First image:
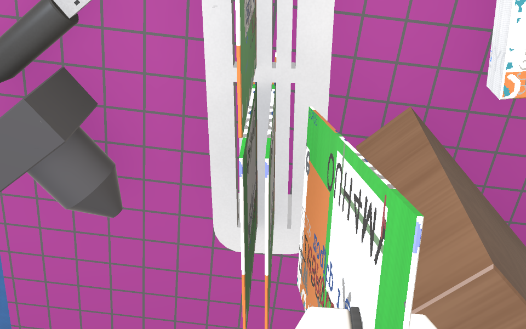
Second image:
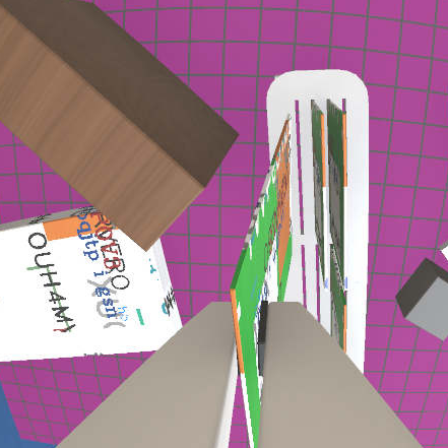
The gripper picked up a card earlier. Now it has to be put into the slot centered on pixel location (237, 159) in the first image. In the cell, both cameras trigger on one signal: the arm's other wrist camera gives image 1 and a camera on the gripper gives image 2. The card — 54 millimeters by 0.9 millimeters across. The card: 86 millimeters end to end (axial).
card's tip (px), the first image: (304, 198)
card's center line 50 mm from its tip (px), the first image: (340, 278)
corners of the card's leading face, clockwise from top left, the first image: (308, 111), (311, 111), (299, 278), (297, 278)
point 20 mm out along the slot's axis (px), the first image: (231, 190)
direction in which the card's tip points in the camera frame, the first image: [-0.08, -0.26, 0.96]
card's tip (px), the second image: (290, 188)
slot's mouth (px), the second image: (345, 167)
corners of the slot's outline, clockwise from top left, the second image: (342, 101), (345, 101), (347, 230), (344, 230)
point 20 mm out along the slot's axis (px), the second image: (351, 180)
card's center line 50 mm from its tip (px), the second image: (269, 280)
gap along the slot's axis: 25.2 mm
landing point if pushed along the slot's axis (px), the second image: (289, 172)
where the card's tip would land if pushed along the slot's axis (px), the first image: (302, 158)
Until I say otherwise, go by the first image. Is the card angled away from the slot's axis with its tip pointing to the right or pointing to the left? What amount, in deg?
left, 6.2 degrees
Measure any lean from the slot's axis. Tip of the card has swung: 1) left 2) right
1
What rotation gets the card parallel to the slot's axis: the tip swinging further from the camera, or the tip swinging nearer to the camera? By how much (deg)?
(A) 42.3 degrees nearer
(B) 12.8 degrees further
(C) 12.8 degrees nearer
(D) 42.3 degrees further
C
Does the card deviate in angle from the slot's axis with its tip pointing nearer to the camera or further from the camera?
further
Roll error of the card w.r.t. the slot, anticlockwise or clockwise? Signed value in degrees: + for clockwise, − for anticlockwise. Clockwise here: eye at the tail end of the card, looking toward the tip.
+2.8
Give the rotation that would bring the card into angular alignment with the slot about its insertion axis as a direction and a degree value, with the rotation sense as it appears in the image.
anticlockwise 2.8 deg
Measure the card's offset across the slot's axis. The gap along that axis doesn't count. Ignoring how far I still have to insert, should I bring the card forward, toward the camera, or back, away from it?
I should bring it back.
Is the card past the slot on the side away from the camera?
No
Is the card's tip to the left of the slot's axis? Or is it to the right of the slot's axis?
right
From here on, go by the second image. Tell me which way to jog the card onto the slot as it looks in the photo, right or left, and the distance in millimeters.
Right, 21.6 millimeters
